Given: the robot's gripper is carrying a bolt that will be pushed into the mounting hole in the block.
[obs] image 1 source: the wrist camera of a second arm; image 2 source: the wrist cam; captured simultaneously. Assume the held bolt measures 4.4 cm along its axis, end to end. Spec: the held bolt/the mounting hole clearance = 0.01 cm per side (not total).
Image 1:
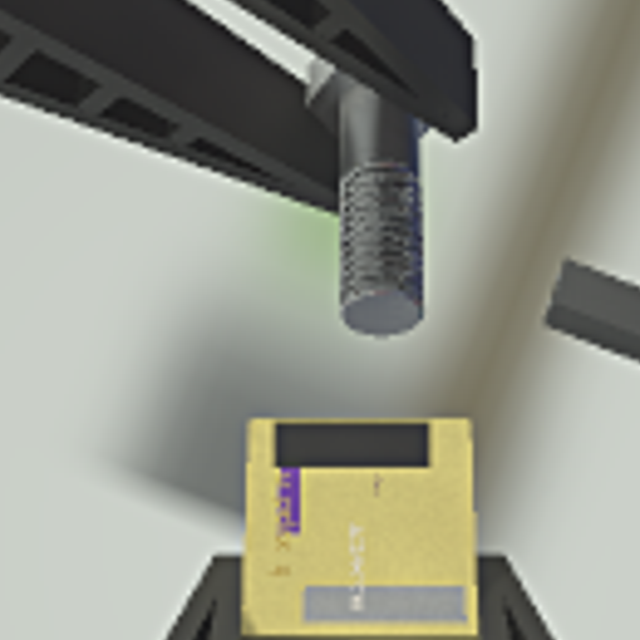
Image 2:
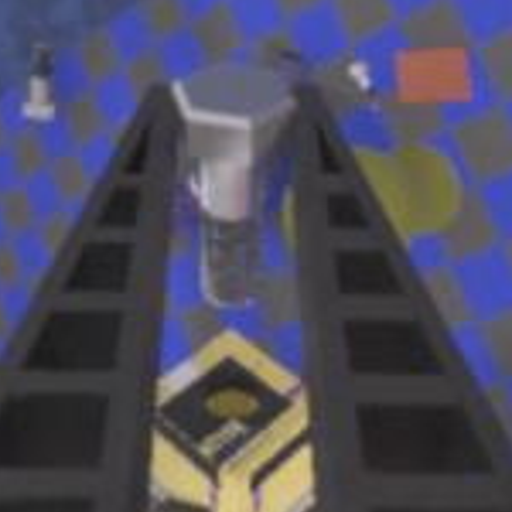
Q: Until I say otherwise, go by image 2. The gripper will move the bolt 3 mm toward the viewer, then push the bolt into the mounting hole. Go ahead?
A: Yes. It's already straight, so go ahead.
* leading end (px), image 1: (381, 315)
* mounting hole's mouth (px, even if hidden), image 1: (364, 471)
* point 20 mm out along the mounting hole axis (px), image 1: (364, 335)
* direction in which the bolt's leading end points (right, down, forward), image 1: [0.00, 0.92, -0.38]
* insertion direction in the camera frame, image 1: [0.00, 0.92, -0.38]
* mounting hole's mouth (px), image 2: (232, 392)
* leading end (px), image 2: (232, 287)
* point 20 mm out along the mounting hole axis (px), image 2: (232, 318)
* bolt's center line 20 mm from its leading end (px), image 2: (232, 202)
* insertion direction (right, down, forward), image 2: [0.01, 0.86, 0.50]
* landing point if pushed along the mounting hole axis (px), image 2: (232, 378)
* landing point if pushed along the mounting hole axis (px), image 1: (383, 479)
